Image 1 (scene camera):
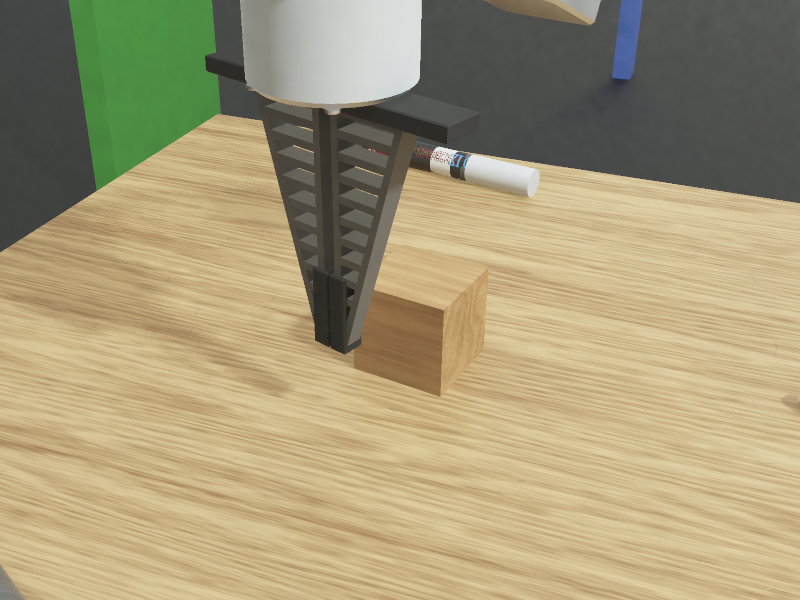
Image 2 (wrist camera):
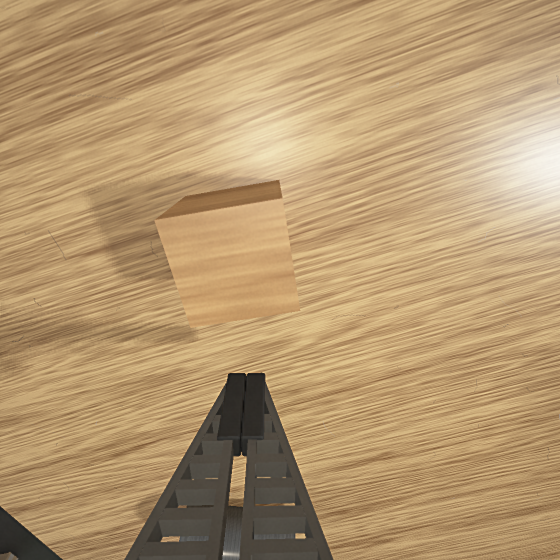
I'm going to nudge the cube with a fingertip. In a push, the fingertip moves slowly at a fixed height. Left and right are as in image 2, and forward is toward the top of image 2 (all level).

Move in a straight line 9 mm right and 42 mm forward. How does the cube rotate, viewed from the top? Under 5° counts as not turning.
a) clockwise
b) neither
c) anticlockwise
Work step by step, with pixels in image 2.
The push goes from (246, 381) to (266, 292).
In image 2, it goes mostly up.
The center of mass is at (238, 248). Projected to the push's height, it's at (234, 263).
The push's line passes right of the center of mass.
Pushing up, right of the center of mass, turns it counterclockwise.
Answer: c
